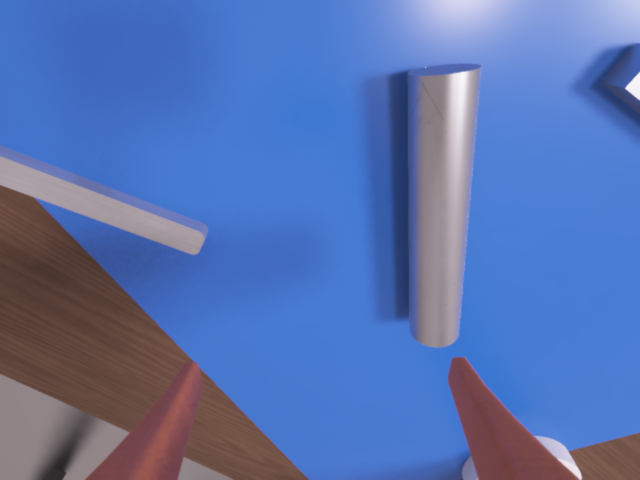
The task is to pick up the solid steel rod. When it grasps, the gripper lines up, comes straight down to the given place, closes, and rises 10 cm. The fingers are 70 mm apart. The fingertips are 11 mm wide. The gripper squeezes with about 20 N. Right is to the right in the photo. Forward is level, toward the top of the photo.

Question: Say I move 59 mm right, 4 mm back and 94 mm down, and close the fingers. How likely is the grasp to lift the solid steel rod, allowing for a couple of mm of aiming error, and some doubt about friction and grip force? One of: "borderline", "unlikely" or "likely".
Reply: borderline
